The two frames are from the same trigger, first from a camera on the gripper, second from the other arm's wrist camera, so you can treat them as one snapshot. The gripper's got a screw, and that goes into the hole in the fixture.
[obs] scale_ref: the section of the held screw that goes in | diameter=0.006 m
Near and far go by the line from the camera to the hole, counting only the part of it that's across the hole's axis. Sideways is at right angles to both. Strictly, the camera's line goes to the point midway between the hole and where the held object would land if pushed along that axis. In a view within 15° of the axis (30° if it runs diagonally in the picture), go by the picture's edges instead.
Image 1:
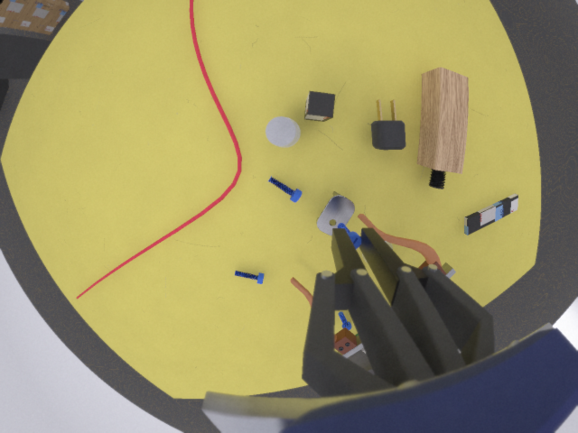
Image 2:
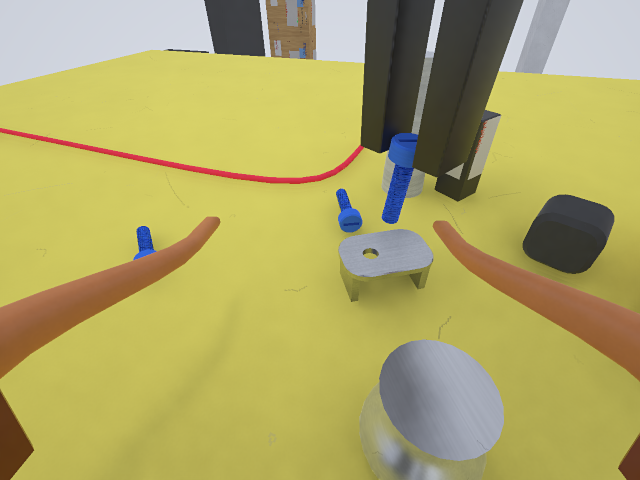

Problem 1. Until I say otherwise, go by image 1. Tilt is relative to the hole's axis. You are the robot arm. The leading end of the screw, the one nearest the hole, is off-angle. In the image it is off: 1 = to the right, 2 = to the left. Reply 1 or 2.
2
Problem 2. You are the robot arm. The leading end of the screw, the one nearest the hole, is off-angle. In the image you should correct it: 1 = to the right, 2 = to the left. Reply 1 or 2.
1
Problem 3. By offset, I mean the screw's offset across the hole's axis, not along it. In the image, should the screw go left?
Yes
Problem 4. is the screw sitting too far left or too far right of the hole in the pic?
too far right
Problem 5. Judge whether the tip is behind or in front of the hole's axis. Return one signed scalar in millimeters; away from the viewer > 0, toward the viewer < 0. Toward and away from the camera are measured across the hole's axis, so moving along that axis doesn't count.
-1.8
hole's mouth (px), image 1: (332, 222)
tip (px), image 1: (341, 226)
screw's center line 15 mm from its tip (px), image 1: (347, 234)
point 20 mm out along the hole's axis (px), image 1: (336, 232)
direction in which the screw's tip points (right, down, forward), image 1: [-0.10, -0.34, 0.93]
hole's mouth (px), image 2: (370, 253)
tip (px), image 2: (389, 218)
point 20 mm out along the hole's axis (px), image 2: (375, 210)
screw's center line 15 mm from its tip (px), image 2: (399, 182)
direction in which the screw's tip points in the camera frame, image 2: [-0.07, 0.72, 0.69]
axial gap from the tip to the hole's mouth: 16.5 mm
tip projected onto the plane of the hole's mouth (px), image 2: (384, 253)
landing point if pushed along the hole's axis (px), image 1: (337, 218)
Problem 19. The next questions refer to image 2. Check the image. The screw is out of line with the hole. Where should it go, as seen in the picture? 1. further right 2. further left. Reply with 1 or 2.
2
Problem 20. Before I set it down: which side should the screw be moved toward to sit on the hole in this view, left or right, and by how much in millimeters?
Left, 5.2 millimeters
